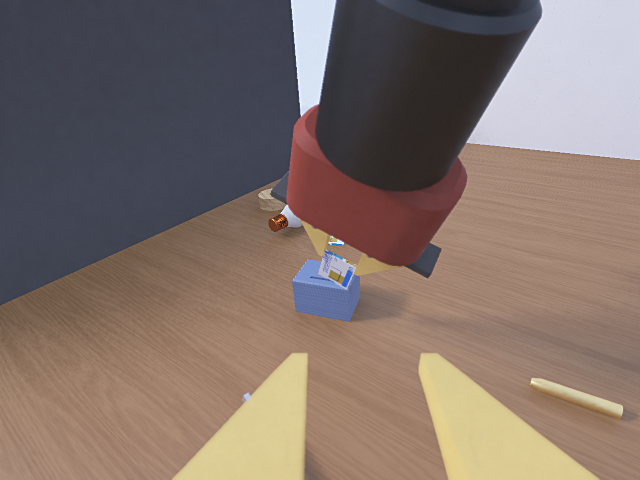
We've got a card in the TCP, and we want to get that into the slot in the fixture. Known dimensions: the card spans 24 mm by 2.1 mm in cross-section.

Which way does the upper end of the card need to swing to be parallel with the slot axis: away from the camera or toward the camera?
away

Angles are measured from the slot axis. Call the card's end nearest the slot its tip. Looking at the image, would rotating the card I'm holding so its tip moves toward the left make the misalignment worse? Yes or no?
Yes

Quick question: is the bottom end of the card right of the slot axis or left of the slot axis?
right

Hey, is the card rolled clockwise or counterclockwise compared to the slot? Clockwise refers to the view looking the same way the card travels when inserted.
clockwise

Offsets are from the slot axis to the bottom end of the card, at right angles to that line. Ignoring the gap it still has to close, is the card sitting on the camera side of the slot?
Yes

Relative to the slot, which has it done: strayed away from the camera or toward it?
toward
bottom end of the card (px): [332, 280]
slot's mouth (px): [324, 279]
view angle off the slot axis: 55°
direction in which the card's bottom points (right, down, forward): [-0.14, 0.56, 0.82]
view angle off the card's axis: 30°
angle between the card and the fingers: 0°
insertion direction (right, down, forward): [0.06, 0.88, 0.48]
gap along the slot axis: 12 mm
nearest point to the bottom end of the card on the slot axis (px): [323, 266]
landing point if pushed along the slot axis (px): [333, 294]
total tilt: 29°
